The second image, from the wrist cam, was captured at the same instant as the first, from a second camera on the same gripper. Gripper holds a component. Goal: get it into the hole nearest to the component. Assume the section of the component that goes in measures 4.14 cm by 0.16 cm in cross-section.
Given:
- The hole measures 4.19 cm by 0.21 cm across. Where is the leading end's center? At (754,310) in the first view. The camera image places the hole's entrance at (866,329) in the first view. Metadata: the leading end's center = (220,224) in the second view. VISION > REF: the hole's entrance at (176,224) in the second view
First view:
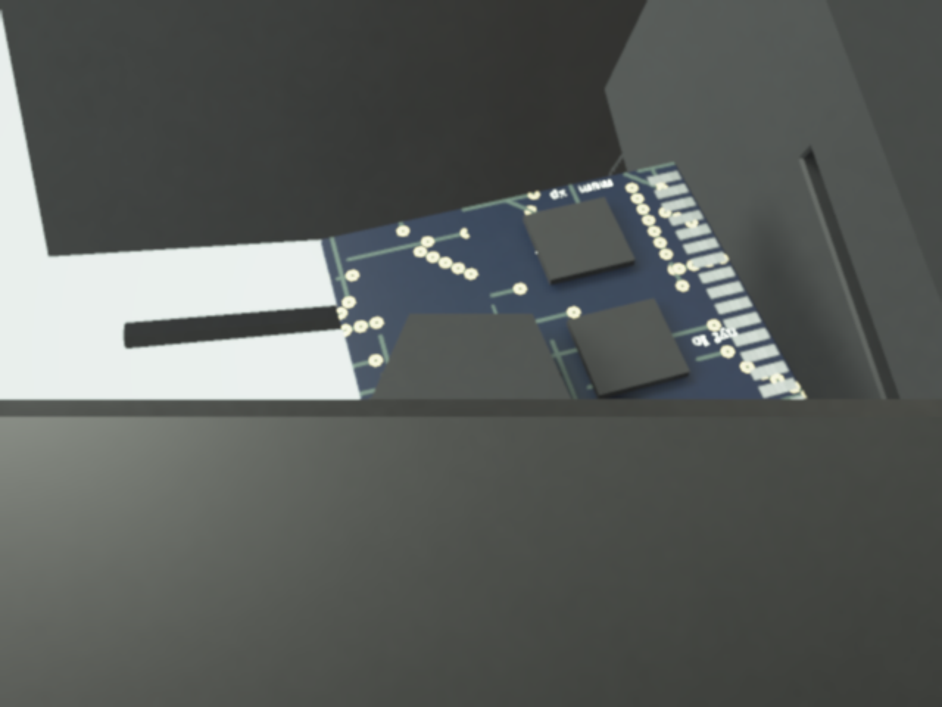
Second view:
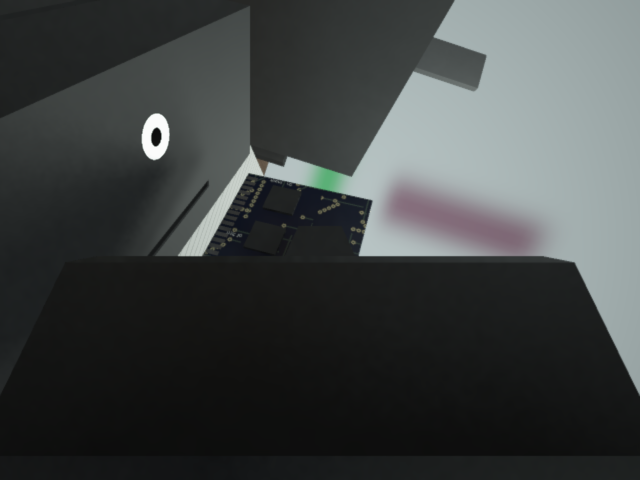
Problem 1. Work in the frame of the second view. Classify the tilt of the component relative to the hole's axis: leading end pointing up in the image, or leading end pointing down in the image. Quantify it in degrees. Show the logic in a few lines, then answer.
Leading end at (220,224)
20 mm back along its center line: (285,241)
If it were straight, that would be at (287,241)
The difference has a component of 0.0 px up in the image
At about 3.51 px/mm, that's 0.0 / 3.51 = 0.0 mm
Its tail end leans asin(0.0 / 20) = 0° that way
Final answer: 0°

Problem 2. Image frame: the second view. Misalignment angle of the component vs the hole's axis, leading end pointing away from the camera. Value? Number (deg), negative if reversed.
7

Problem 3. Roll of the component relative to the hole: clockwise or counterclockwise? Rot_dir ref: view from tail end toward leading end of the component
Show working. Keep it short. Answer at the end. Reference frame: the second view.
Across its leading end, its midline runs from (185,287) to (248,174)
Matched to the hole, that would run from (179,277) to (250,186)
So it's rolled about 14° counterclockwise
Final answer: Counterclockwise

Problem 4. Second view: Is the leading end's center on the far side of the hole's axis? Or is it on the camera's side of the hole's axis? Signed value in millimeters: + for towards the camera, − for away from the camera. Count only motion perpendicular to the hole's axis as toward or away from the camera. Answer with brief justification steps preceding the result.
The second view: leading end at (220,224), hole at (176,224)
The first view: leading end at (754,310), hole at (866,329)
Let g be the gap along the axis, d the offset away from the second view's camera, and s the offset downward in the second view
s ≈ -2.9 mm
In the second view it looks 11.3 mm out along the axis: 0.9 g + 0.43 d + 0.01 s = 11.3
In the first view it looks -3.5 mm across the axis (down is positive): -0.85 d + 0.52 s = -3.5
Solving: g = 11.5 mm, d = 2.3 mm
Final answer: -2.3
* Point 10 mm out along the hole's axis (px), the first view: (779,341)
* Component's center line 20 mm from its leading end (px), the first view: (568,357)
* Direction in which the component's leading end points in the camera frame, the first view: [0.96, -0.24, 0.15]
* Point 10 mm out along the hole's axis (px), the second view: (210,232)
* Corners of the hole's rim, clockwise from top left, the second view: (208,180), (208,185), (132,284), (129,279)
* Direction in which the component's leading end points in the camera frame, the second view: [-0.96, -0.24, 0.15]
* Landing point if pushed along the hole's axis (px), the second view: (182,215)
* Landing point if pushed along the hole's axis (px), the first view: (853,298)
